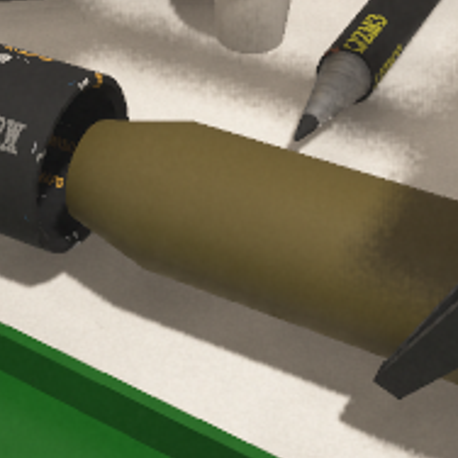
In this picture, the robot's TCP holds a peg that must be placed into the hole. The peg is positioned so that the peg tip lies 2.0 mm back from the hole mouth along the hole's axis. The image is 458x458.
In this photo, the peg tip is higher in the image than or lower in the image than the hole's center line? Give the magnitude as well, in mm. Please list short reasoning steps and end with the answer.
Tip at [92, 170], hole at [83, 166]
Gap along the axis ≈ 2.0 mm
Pushed straight in, it lands at [83, 167]
Its miss has a component of 0.7 px down in the image
Scale that way ≈ 5.3 px/mm
Offset = 0.7 / 5.3 = 0.1 mm
Answer: 0.1 mm lower
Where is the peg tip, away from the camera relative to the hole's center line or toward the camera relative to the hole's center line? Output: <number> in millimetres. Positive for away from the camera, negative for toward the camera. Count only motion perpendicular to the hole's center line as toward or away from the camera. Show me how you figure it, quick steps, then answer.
Tip at [92, 170], hole at [83, 166]
Gap along the axis ≈ 2.0 mm
Pushed straight in, it lands at [83, 167]
Its miss has a component of 0.1 px away from the camera
Scale that way ≈ 2.37 px/mm
Offset = 0.1 / 2.37 = 0.0 mm
Answer: 0.0
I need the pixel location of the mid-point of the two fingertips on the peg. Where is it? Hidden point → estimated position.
[423, 318]
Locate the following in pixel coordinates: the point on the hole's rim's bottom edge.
[60, 240]
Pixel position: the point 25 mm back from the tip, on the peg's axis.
[210, 209]
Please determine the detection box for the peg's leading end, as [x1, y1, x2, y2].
[65, 120, 118, 219]
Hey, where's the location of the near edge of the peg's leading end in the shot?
[70, 162]
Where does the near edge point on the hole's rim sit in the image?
[48, 154]
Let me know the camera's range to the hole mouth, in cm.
19.3 cm
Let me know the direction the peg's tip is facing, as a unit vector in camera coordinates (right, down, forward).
[-0.87, -0.35, 0.36]
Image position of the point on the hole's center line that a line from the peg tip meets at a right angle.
[92, 169]
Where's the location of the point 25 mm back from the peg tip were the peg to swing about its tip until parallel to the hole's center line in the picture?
[210, 209]
